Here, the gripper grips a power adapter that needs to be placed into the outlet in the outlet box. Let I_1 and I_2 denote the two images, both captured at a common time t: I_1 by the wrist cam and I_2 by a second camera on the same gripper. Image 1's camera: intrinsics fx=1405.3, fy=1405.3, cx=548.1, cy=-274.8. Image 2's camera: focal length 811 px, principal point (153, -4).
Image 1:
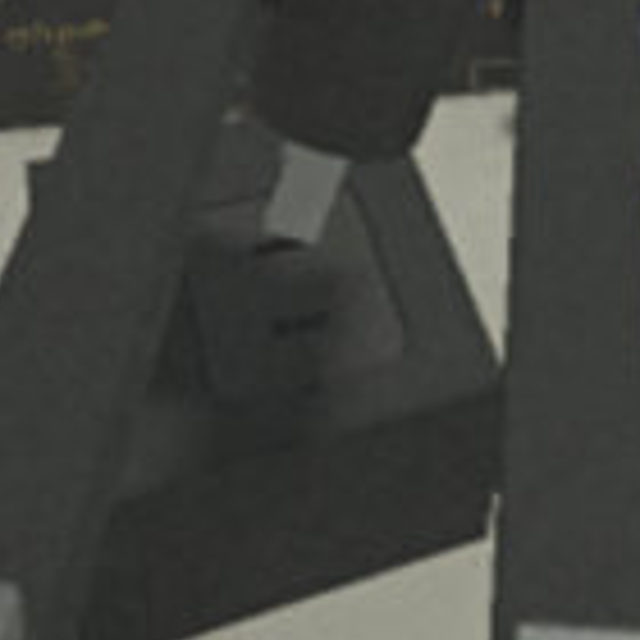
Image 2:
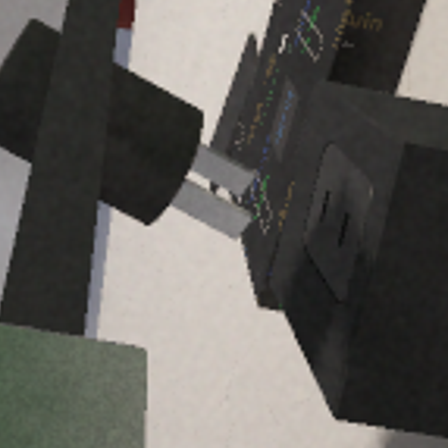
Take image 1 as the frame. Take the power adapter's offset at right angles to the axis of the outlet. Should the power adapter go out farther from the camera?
Yes
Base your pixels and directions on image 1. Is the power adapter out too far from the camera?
No
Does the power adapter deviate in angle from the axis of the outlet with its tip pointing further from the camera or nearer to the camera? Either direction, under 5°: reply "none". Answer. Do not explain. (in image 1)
Nearer
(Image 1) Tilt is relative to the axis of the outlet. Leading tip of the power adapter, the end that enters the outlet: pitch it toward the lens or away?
Away
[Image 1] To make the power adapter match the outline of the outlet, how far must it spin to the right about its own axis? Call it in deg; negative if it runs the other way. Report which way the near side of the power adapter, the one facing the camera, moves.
23.2
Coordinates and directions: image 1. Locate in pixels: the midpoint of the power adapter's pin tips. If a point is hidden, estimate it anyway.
(297, 198)
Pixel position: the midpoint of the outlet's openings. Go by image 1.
(288, 283)
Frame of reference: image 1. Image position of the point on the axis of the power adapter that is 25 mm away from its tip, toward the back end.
(362, 28)
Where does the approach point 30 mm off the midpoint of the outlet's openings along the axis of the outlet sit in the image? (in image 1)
(292, 110)
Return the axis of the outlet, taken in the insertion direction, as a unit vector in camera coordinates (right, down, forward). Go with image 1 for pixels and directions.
[-0.10, 0.87, 0.48]
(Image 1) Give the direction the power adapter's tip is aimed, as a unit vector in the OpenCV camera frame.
[-0.35, 0.88, 0.31]
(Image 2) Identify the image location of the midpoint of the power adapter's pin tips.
(247, 206)
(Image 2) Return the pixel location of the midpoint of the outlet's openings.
(333, 217)
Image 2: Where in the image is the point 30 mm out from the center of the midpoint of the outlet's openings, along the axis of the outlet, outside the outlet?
(189, 190)
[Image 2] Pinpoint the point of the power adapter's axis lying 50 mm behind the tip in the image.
(22, 83)
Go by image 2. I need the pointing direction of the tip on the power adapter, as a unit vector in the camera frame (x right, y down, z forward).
[0.87, 0.49, 0.07]
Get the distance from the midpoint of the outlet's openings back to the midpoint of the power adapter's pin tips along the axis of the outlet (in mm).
18.7 mm
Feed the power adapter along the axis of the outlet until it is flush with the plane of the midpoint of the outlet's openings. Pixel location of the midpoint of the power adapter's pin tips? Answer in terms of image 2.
(338, 223)
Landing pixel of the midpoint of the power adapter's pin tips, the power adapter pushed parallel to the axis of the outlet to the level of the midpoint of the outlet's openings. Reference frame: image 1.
(294, 303)
